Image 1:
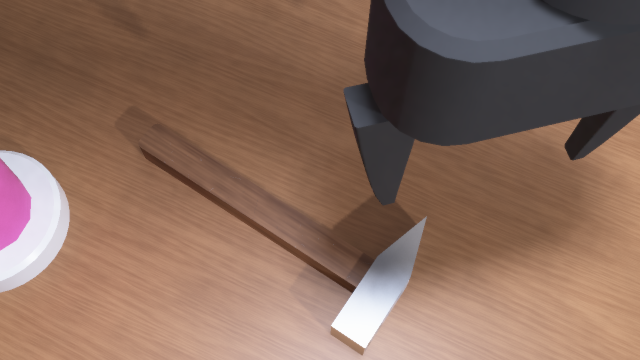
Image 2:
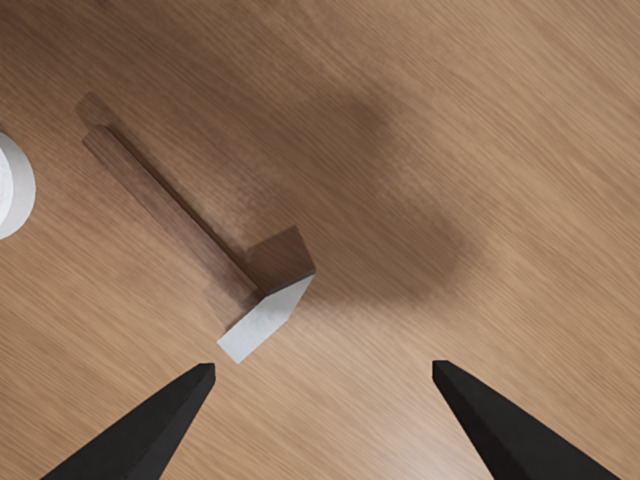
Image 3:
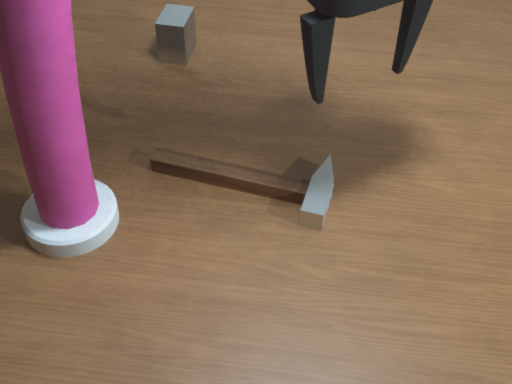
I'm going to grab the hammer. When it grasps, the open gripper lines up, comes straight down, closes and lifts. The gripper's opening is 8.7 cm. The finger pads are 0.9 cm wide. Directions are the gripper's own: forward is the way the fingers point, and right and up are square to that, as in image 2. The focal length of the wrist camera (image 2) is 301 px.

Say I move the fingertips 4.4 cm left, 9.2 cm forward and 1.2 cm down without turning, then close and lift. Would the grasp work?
No.

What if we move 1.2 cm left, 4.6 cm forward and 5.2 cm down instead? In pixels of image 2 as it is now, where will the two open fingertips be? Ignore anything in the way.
[227, 417] and [379, 415]

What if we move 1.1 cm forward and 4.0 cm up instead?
[220, 268] and [424, 265]
